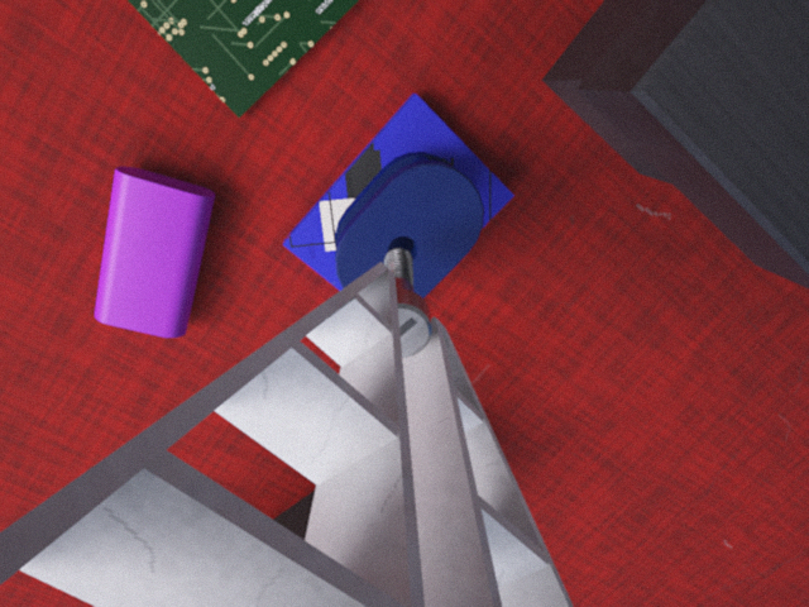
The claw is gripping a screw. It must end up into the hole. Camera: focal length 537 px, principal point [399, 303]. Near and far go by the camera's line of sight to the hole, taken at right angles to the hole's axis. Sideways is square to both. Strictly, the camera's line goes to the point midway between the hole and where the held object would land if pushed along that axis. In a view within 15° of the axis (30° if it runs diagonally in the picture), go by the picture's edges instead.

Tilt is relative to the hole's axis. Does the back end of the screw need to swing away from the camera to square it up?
No
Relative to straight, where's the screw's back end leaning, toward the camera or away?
It's leaning away from the camera.
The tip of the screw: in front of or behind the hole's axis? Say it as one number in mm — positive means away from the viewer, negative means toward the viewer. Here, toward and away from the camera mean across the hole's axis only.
-1.5
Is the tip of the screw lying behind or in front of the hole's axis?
in front
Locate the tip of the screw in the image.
[398, 260]
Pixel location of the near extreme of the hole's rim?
[397, 237]
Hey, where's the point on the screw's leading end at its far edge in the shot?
[403, 271]
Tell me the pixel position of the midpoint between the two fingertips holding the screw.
[399, 307]
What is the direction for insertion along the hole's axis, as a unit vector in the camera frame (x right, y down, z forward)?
[-0.11, -0.38, 0.92]
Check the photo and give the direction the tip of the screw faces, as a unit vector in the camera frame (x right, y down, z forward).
[0.00, -0.54, 0.84]
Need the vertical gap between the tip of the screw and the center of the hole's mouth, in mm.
9.0 mm
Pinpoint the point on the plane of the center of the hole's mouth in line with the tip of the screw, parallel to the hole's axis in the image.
[394, 247]
